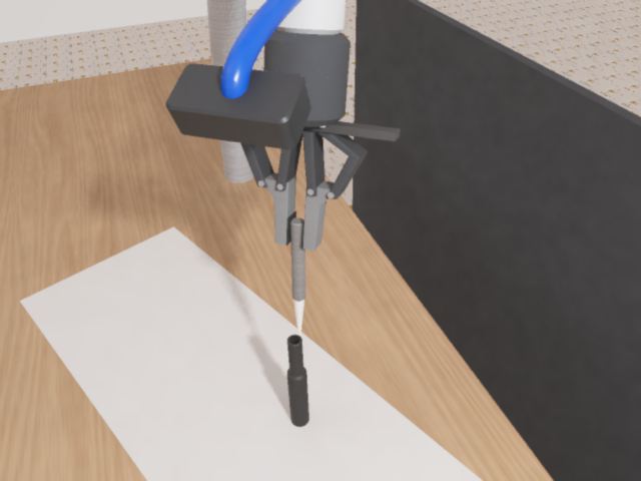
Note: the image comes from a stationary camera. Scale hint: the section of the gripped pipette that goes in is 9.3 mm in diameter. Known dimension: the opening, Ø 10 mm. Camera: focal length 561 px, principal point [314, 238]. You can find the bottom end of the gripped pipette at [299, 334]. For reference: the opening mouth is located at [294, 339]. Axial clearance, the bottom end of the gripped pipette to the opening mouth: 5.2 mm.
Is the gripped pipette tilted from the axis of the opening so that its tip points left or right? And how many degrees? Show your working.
Tip at [299, 334]
50 mm back along its center line: [298, 288]
If it were straight, that would be at [296, 292]
The difference has a component of 2.2 px right
At about 1.24 px/mm, that's 2.2 / 1.24 = 1.8 mm
Its upper end leans asin(1.8 / 50) = 2° that way, so its tip points left
=> Left, 2°

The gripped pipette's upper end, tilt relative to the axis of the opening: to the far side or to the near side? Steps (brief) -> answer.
Tip at [299, 334]
50 mm back along its center line: [298, 288]
If it were straight, that would be at [296, 292]
The difference has a component of 4.1 px to the far side
At about 0.85 px/mm, that's 4.1 / 0.85 = 4.8 mm
Its upper end leans asin(4.8 / 50) = 6° that way, so its tip points to the near side
=> Far side

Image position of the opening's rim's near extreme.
[294, 344]

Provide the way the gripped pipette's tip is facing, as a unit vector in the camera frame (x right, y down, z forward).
[0.00, 0.85, 0.53]

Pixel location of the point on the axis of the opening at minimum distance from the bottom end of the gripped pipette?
[294, 335]

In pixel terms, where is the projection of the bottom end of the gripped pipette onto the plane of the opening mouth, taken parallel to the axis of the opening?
[299, 338]
